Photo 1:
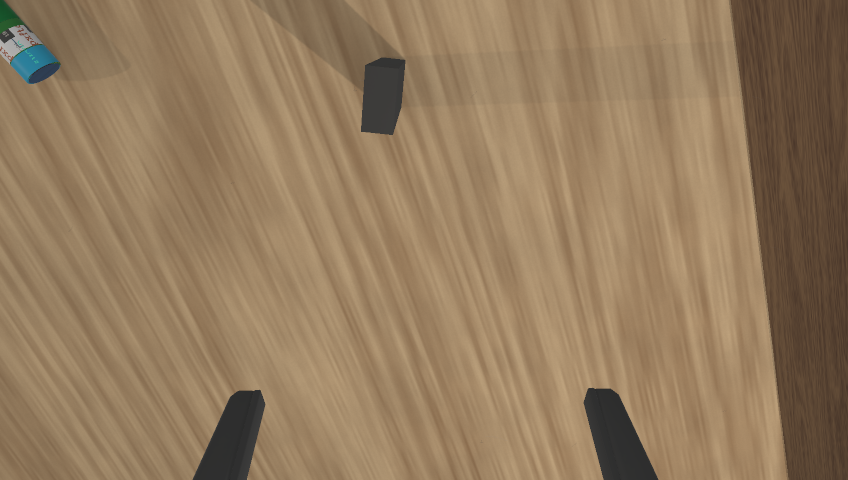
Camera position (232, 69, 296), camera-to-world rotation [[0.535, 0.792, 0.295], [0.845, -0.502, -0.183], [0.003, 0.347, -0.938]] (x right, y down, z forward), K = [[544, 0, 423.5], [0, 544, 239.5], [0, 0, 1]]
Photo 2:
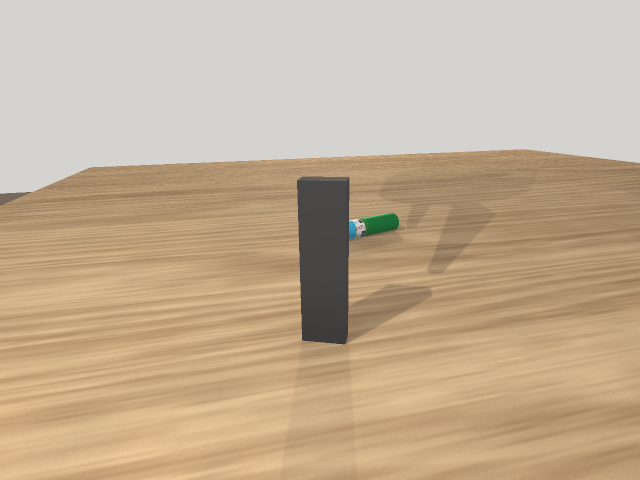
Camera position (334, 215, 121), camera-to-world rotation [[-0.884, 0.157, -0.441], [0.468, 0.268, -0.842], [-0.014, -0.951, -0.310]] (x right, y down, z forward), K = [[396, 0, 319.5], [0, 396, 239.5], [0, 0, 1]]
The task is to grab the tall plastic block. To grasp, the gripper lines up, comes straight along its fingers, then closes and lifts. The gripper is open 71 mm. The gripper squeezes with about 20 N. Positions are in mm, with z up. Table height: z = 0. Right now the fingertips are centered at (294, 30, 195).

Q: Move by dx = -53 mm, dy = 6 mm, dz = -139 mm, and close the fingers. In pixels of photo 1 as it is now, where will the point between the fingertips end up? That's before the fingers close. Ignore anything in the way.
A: (368, 102)

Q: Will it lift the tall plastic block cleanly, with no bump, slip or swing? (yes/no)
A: yes

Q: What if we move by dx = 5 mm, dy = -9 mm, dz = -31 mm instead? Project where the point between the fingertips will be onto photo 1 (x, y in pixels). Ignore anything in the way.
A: (408, 354)

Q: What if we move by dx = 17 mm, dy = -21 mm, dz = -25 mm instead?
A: (392, 417)

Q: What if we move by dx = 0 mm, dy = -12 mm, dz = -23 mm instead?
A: (386, 362)

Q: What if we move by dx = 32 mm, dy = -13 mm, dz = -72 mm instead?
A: (440, 352)

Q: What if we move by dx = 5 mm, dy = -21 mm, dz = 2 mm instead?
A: (355, 458)

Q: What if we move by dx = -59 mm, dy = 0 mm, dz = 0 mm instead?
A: (256, 173)

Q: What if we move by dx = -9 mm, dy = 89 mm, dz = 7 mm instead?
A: (829, 152)
